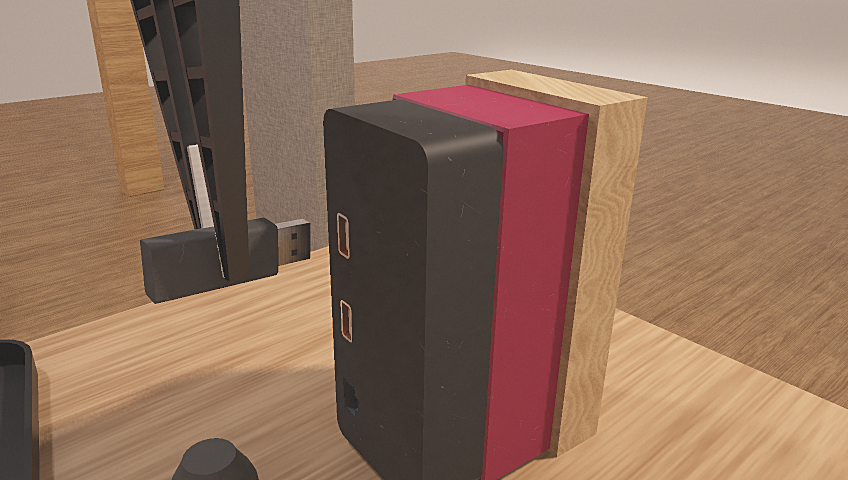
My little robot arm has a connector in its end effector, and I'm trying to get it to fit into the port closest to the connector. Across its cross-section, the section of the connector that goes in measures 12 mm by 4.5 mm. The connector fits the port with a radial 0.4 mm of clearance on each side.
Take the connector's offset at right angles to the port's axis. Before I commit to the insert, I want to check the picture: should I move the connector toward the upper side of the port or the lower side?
Move it toward the lower side in the picture.
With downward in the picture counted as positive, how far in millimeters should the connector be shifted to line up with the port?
+2.0 mm
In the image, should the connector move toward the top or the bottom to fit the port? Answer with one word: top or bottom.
bottom
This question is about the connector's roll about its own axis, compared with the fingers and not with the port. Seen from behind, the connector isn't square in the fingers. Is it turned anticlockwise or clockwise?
clockwise
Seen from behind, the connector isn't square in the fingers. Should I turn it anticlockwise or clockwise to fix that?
anticlockwise
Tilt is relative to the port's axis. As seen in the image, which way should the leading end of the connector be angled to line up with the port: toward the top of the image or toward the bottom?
top
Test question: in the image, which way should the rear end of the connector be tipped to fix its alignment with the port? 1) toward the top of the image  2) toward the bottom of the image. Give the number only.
2
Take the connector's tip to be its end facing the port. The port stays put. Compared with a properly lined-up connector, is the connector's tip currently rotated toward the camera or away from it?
The tip is rotated 4° away from the camera.
